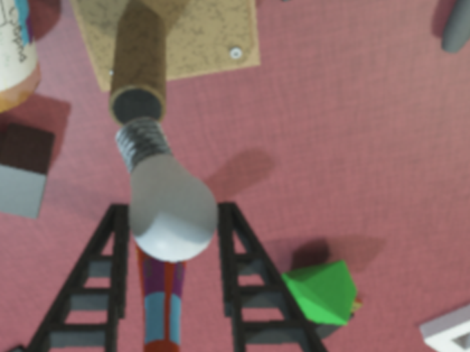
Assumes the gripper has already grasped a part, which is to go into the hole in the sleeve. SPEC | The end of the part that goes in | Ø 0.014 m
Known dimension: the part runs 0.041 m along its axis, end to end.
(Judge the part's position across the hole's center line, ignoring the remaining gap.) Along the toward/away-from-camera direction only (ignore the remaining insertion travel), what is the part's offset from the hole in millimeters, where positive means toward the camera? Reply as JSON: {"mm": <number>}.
{"mm": -4}

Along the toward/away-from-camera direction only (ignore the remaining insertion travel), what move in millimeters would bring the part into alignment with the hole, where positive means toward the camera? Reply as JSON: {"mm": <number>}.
{"mm": 4}

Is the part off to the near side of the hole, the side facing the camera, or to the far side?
far

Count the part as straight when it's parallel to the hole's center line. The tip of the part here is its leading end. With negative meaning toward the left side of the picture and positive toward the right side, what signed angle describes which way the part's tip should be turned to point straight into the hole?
+22°

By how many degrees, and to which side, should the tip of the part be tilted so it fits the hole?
22° to the right

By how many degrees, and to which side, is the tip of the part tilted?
22° to the left

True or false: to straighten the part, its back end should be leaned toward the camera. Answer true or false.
true

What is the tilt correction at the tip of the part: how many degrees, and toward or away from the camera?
14° away from the camera
